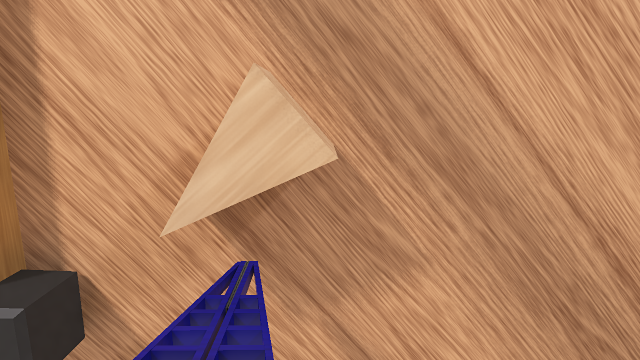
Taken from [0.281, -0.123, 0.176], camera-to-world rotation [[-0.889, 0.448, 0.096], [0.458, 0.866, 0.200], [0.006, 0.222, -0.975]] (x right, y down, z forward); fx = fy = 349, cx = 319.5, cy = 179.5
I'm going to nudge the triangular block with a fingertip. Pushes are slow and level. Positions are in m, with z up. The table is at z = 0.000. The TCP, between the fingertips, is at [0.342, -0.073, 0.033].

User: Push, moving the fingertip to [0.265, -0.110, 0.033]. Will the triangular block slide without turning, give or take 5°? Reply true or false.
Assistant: false

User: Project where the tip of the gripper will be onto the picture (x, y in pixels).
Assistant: [368, 109]
